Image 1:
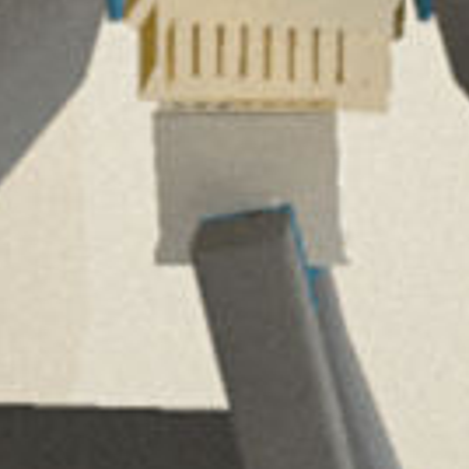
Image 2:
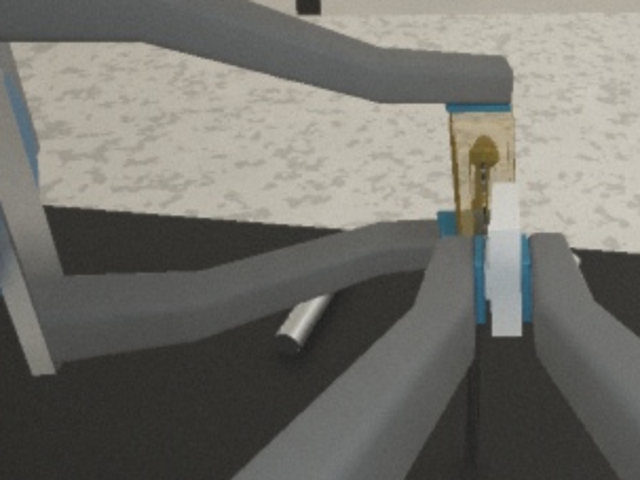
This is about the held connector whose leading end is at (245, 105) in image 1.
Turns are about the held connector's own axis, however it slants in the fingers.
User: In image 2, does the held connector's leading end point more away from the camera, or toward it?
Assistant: Away
